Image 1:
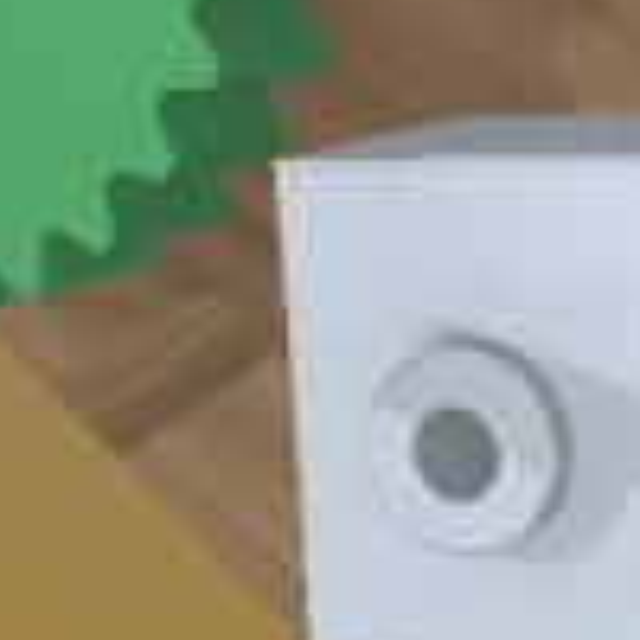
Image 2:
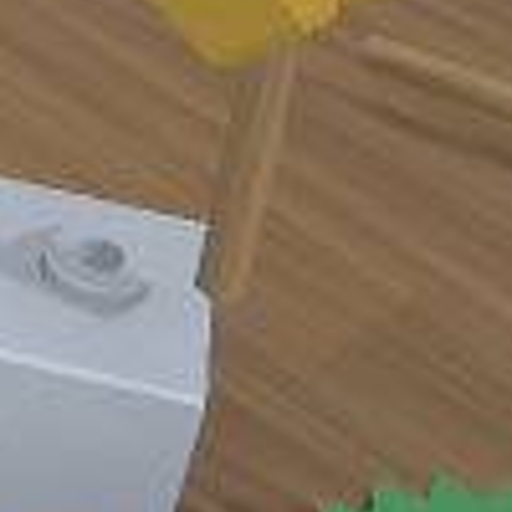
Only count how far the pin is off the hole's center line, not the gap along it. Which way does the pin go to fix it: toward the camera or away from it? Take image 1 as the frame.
Toward the camera, 7 mm.
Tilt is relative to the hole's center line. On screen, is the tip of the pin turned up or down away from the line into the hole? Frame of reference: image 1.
up
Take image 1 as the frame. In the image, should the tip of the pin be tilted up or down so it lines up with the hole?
down
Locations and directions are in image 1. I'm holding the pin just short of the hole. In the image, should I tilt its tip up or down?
Down
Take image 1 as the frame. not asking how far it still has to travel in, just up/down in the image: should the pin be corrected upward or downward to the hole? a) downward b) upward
a
